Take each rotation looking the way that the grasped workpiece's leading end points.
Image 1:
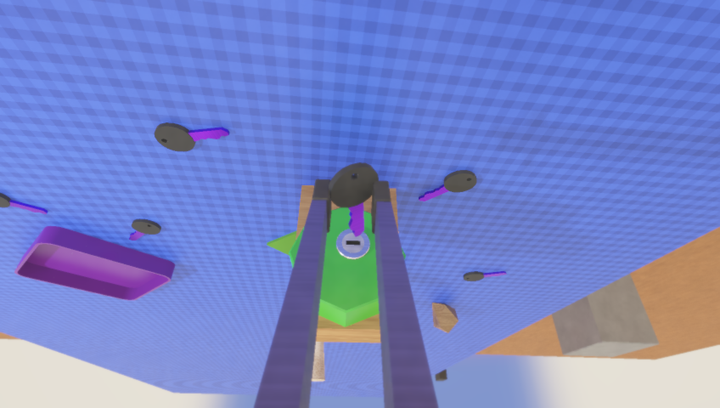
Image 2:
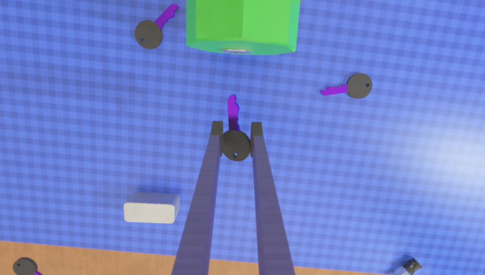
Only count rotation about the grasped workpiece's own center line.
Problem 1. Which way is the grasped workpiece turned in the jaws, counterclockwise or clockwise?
Counterclockwise
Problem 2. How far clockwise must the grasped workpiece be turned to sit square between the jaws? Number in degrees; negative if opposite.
25
